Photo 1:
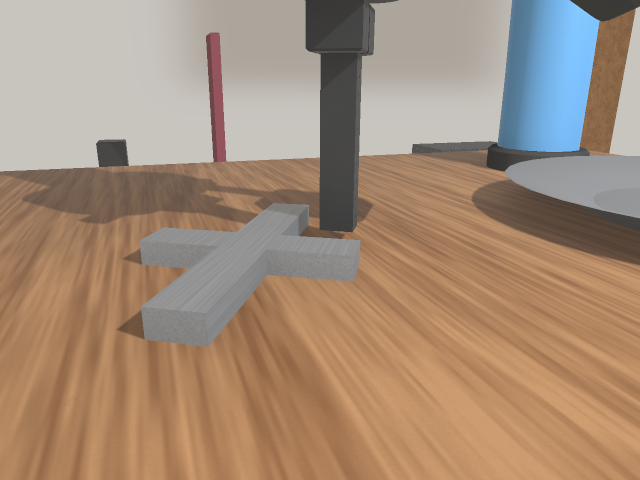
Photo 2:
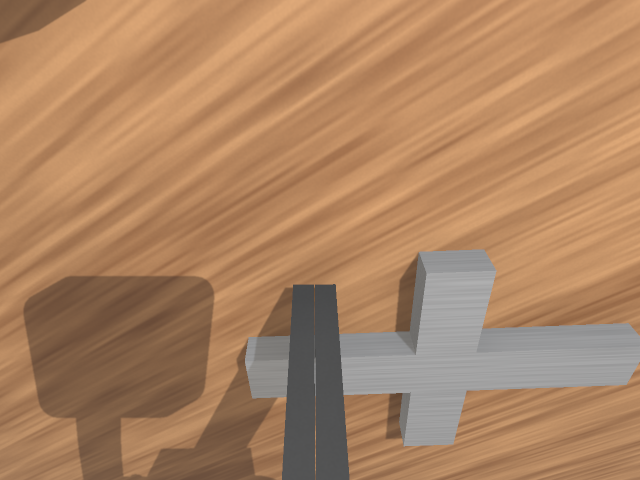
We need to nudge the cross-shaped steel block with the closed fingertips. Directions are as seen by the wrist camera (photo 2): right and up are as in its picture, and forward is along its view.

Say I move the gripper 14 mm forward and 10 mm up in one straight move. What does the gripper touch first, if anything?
The table
